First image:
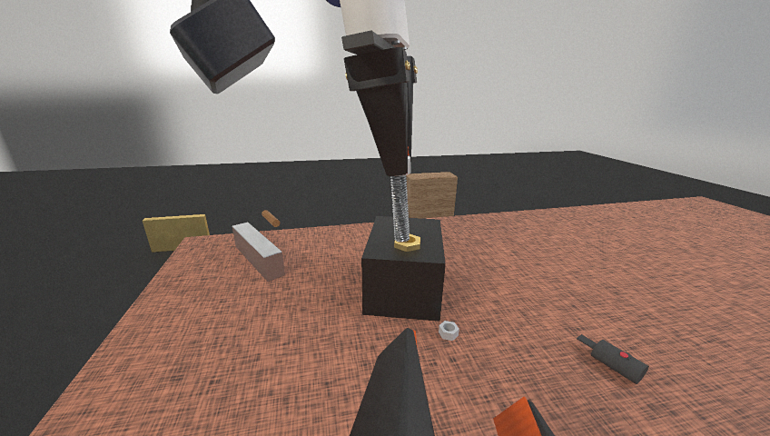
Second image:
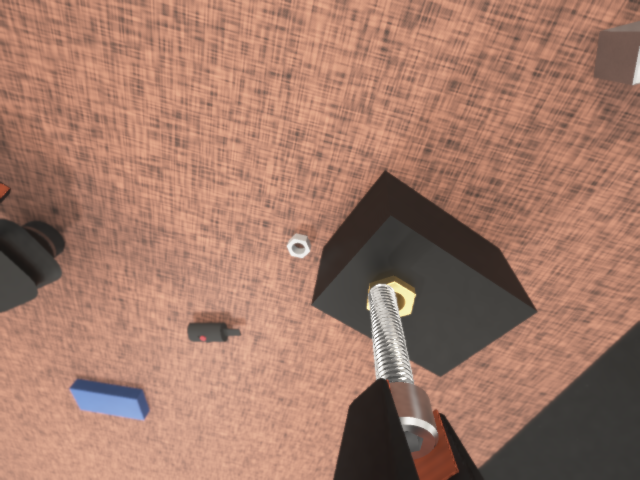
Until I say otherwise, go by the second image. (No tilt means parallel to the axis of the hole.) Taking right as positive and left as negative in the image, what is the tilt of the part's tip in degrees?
-4°
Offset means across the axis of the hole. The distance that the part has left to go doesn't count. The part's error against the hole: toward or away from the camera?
Toward
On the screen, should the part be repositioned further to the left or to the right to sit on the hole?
It should be repositioned further to the right.
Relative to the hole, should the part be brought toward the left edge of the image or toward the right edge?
It should be brought toward the right edge.
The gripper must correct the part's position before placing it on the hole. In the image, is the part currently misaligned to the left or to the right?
To the left
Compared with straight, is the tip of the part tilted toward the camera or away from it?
The tip is tilted 3° away from the camera.
